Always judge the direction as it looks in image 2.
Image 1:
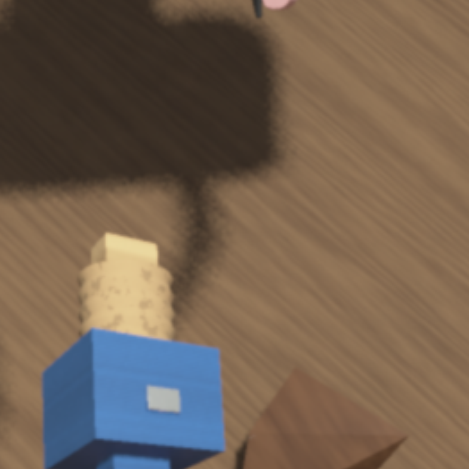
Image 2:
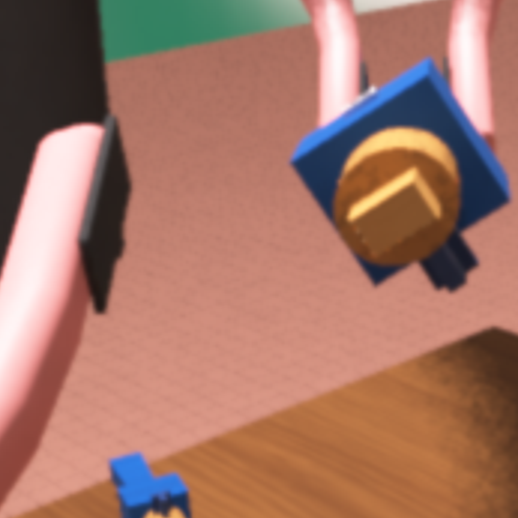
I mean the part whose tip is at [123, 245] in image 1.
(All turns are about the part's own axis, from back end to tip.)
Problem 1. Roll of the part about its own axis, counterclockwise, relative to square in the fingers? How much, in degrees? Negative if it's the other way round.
+29
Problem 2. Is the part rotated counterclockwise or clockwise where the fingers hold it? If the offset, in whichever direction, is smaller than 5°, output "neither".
Counterclockwise
